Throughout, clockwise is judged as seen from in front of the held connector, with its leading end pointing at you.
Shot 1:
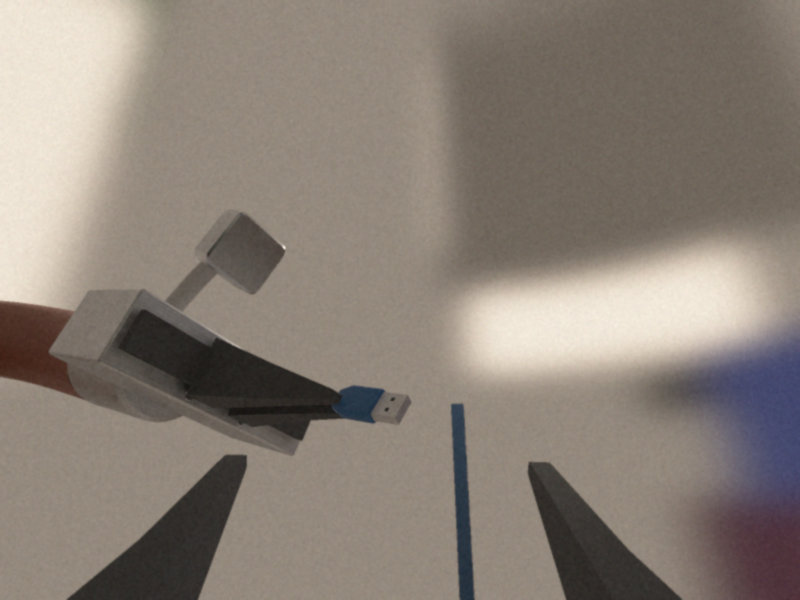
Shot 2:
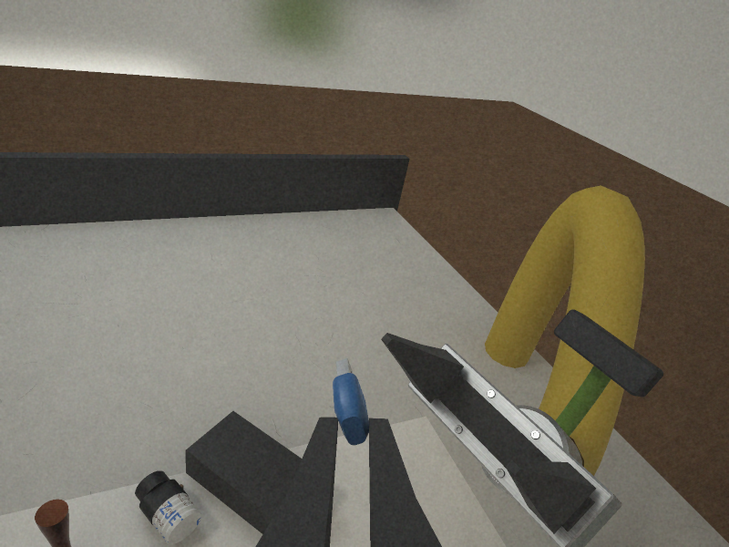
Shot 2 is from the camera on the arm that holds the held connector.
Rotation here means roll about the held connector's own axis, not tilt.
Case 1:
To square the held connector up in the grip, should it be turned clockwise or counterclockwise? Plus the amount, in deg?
19 degrees counterclockwise

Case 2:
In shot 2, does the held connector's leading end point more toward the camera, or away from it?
Away

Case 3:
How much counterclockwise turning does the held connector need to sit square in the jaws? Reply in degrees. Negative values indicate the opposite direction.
19
